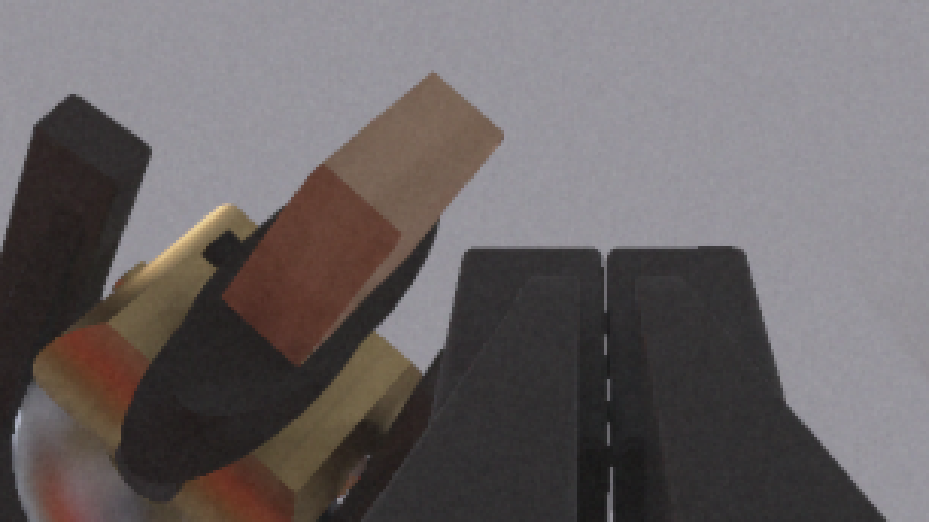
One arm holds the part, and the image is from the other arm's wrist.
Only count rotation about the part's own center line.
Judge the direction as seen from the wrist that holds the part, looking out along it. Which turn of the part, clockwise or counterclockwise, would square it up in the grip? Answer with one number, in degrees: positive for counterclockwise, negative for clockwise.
-4
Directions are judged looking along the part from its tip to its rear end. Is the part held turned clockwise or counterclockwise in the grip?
clockwise
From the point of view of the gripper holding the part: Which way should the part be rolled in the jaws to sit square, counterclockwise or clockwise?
clockwise
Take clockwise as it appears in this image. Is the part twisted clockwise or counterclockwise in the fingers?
clockwise
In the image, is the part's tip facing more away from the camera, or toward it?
toward
